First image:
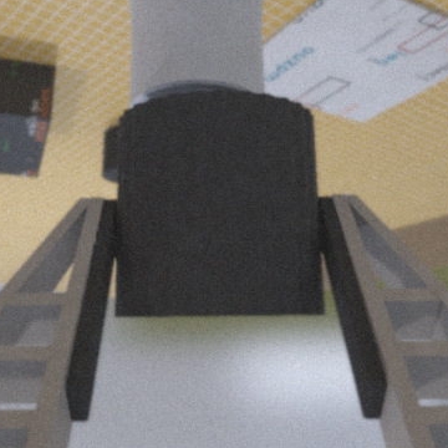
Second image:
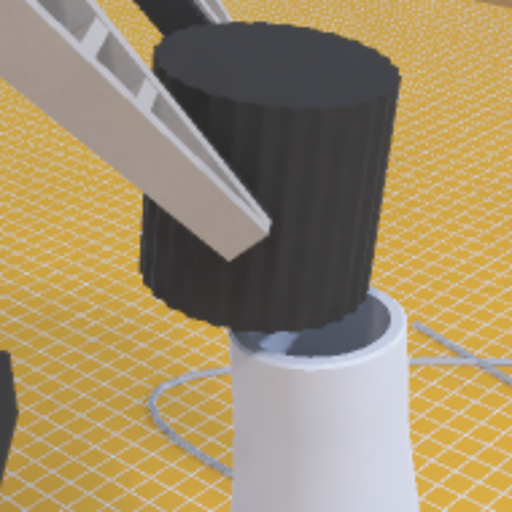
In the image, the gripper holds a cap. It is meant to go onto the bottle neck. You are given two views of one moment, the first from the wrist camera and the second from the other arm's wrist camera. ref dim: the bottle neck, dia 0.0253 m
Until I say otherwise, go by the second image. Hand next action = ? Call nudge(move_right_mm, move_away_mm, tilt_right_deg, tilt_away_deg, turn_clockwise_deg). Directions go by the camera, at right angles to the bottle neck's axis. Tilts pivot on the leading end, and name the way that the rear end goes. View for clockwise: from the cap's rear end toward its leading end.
nudge(8.5, -3.8, -9, 1, 0)
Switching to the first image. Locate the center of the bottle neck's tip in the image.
(197, 115)
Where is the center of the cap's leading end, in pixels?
(215, 122)
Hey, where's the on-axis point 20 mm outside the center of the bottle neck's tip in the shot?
(198, 219)
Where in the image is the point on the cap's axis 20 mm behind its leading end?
(217, 241)
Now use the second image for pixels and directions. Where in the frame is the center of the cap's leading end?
(254, 273)
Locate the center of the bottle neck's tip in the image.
(317, 319)
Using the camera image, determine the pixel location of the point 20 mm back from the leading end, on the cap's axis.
(268, 143)
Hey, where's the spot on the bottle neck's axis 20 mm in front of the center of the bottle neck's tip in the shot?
(311, 189)
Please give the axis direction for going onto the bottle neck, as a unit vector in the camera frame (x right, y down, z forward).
[0.05, 0.89, 0.45]
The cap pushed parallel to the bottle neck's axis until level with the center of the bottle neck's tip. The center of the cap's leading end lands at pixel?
(256, 309)
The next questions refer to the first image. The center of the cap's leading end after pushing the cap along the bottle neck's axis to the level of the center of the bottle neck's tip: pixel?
(215, 92)
